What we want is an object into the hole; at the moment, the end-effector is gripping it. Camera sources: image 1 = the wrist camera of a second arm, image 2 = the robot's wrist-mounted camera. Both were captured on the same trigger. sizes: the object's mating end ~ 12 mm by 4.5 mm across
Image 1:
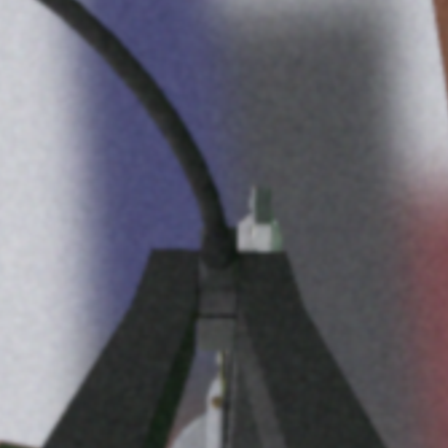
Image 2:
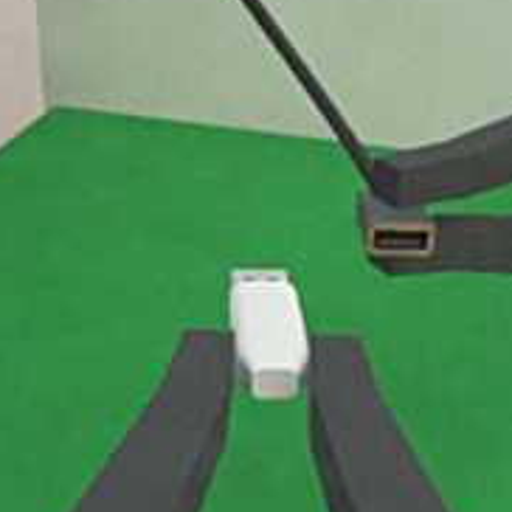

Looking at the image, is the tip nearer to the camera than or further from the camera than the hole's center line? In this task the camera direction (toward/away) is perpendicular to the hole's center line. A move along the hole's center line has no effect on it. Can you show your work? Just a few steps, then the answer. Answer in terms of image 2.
Image 2: tip at (258, 278), hole at (400, 240)
Image 1: tip at (262, 204), hole at (217, 320)
Let g be the gap along the axis, d the offset away from image 2's camera, and s the offset to the right in image 2
s ≈ -33.1 mm
In image 2 it looks -3.7 mm out along the axis: 0.41 g + 0.89 d + 0.18 s = -3.7
In image 1 it looks 10.0 mm across the axis (right is positive): 0.97 d - 0.24 s = 10.0
Solving: g = 0.9 mm, d = 2.1 mm
Answer: further
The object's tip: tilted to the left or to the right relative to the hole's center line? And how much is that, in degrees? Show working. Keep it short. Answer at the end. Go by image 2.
Tip at (258, 278)
30 mm back along its center line: (268, 341)
If it were straight, that would be at (260, 342)
The difference has a component of 8.3 px to the right
At about 5.06 px/mm, that's 8.3 / 5.06 = 1.6 mm
Its back end leans asin(1.6 / 30) = 3° that way, so its tip points to the left
Answer: left, 3 degrees
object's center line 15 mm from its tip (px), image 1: (258, 245)
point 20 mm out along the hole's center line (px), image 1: (216, 366)
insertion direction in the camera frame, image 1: [0.00, -0.67, -0.74]
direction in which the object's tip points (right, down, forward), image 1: [0.01, -0.71, -0.70]
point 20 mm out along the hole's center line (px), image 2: (415, 277)
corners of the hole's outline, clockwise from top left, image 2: (374, 229), (429, 230), (427, 250), (372, 249)
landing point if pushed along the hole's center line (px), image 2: (258, 277)
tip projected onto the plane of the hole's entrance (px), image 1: (262, 203)
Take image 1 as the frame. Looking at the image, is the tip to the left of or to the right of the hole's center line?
right
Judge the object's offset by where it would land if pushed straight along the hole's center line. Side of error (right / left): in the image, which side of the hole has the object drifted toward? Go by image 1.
Right
